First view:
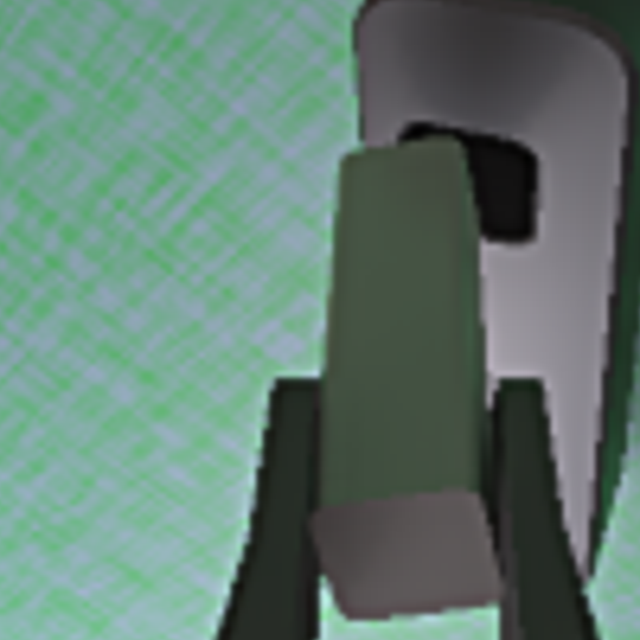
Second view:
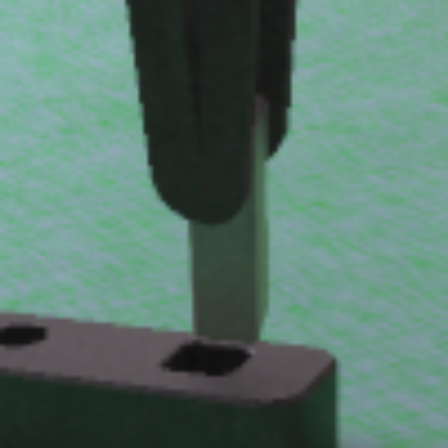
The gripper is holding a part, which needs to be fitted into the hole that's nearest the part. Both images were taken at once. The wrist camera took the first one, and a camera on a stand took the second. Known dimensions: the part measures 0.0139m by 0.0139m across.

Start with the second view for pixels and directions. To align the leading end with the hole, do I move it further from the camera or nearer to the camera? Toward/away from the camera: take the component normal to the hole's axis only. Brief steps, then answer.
The second view: leading end at x=231, y=318, hole at x=207, y=358
The first view: leading end at x=409, y=195, hole at x=468, y=185
Let g be the gap along the axis, d the offset away from the second view's camera, and s the offset to the right in the second view
s ≈ 5.4 mm
In the second view it looks 7.9 mm out along the axis: 0.93 g + 0.37 d = 7.9
In the first view it looks -5.5 mm across the axis (right is positive): -0.74 d - 0.68 s = -5.5
Solving: g = 7.5 mm, d = 2.5 mm
Answer: nearer

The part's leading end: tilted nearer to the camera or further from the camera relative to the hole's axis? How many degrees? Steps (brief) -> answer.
If it were straight, the part would be seen about 69° from end-on
It's seen about 48° from end-on
Its back end leans 69 - 48 = 21° nearer to the camera, so its leading end points further from the camera
Answer: further, 21°

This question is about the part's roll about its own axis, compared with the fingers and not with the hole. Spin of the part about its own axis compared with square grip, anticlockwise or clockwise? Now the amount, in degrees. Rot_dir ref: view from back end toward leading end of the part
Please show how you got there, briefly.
Across its leading end, its midline runs from x=198, y=314 to x=264, y=322
Square in the fingers, that would run from x=200, y=310 to x=262, y=326
So it's rolled about 10° anticlockwise
Answer: anticlockwise, 10°
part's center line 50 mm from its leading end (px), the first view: x=407, y=547
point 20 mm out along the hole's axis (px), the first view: x=411, y=308
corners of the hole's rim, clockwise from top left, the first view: x=401, y=120, x=536, y=147, x=532, y=248, x=406, y=219
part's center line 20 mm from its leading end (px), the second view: x=228, y=242
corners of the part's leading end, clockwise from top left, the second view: x=206, y=292, x=270, y=300, x=257, y=345, x=191, y=337
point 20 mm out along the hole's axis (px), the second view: x=203, y=265
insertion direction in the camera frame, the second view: [0.05, 0.85, 0.52]
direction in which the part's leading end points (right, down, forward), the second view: [0.05, 0.60, 0.80]
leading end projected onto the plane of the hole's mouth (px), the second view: x=232, y=352
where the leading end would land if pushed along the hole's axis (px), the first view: x=430, y=152

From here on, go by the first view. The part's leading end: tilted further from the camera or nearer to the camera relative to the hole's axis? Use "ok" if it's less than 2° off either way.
further

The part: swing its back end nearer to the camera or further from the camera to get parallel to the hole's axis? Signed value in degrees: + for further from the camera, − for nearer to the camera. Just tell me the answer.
15
